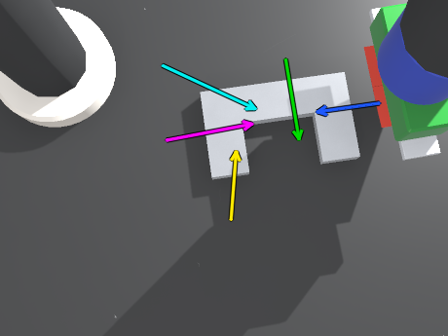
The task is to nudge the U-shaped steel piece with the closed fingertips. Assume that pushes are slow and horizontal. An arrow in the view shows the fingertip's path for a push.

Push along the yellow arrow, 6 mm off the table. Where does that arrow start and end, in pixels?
From (231, 219) to (236, 152)

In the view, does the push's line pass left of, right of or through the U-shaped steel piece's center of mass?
Left of it

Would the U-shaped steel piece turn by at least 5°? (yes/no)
yes
